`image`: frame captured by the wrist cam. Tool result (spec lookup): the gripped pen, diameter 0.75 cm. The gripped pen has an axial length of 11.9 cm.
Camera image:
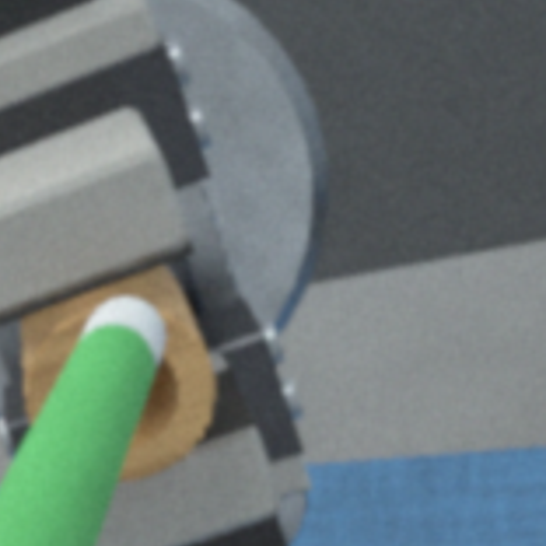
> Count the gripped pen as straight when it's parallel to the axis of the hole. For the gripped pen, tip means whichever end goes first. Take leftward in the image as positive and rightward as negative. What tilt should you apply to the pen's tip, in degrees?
9°
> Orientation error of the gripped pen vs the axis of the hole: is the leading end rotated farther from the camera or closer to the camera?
Farther
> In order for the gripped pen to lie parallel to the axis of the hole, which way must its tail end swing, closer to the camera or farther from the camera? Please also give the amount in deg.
Farther, 5°
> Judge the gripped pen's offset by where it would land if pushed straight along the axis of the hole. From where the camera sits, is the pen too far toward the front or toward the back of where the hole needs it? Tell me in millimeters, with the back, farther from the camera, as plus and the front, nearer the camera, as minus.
-8 mm
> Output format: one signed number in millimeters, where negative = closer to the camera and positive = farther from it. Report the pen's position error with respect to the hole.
-8
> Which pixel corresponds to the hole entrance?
[120, 395]
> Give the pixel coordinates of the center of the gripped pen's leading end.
[127, 333]
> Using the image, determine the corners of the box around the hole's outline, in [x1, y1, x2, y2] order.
[62, 339, 178, 449]
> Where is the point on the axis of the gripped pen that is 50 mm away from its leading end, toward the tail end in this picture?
[51, 505]
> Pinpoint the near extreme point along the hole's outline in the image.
[106, 341]
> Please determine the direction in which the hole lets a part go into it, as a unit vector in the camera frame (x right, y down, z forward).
[0.05, -0.37, 0.93]
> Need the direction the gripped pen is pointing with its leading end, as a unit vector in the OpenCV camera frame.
[0.23, -0.33, 0.92]
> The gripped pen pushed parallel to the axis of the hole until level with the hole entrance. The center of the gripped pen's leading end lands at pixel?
[121, 313]
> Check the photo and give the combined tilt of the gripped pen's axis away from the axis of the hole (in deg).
11°
